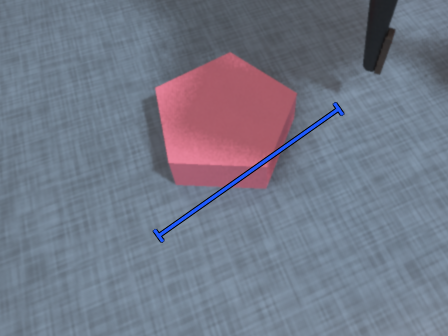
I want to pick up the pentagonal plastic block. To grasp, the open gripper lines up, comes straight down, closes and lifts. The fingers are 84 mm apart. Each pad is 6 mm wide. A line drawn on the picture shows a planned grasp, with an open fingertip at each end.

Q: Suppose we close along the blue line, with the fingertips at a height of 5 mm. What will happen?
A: It slips out as the fingers close.
